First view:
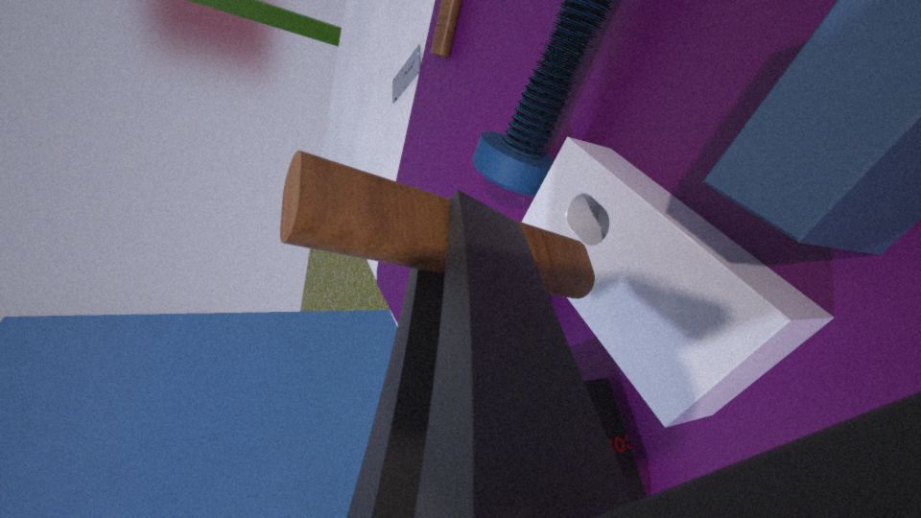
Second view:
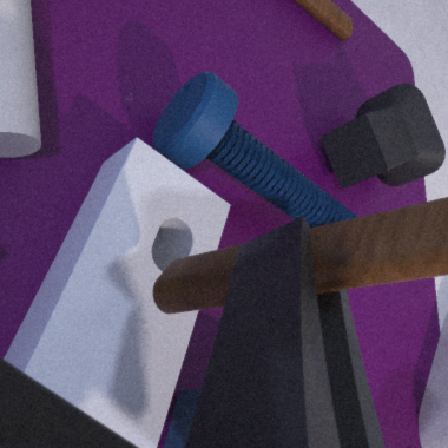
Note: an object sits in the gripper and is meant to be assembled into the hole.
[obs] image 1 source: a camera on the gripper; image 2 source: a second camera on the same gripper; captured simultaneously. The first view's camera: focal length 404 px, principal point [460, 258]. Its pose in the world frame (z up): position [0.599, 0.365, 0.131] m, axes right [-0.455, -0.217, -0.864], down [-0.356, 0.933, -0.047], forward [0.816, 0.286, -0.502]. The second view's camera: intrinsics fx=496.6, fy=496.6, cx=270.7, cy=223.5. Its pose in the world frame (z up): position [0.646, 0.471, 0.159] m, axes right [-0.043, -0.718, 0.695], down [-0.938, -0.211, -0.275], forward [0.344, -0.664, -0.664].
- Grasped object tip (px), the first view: [574, 268]
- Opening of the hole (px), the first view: [586, 219]
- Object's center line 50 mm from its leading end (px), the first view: [429, 231]
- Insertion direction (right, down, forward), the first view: [0.86, 0.05, 0.50]
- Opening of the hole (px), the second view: [173, 245]
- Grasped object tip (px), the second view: [175, 285]
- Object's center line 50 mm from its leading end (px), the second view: [329, 256]
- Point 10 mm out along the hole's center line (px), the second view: [191, 237]
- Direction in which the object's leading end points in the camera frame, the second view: [-0.80, 0.20, 0.57]
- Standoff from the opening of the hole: 18.8 mm
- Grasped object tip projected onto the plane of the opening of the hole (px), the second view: [140, 297]
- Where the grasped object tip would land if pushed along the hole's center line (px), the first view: [618, 270]
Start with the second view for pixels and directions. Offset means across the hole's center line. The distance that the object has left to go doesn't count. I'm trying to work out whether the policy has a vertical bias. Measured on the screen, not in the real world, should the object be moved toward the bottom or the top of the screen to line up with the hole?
Top
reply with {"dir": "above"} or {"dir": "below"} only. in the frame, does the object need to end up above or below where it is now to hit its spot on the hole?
{"dir": "above"}
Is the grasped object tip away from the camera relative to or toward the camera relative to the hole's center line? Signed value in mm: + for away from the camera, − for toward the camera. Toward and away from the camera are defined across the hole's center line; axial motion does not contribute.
-18.9
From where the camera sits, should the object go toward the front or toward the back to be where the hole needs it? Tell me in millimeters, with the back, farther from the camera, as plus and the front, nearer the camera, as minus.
+18.9 mm
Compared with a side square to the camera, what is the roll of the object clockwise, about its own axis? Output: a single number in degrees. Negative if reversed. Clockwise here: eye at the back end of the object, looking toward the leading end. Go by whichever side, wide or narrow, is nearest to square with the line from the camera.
-32
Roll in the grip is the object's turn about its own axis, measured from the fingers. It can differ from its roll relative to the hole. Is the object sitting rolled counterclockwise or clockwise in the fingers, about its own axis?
Clockwise
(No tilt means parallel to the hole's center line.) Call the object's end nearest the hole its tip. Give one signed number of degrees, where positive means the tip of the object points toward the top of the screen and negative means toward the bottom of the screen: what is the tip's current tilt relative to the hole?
6
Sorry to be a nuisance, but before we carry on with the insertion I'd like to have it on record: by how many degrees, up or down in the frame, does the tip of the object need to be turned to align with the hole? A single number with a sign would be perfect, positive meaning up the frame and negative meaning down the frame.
-6°
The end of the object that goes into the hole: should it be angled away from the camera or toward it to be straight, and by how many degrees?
Away from the camera, 7°
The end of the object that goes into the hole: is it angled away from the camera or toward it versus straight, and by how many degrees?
Toward the camera, 7°
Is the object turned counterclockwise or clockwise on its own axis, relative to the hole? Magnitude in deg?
Clockwise, 22°
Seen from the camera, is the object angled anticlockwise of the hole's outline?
No
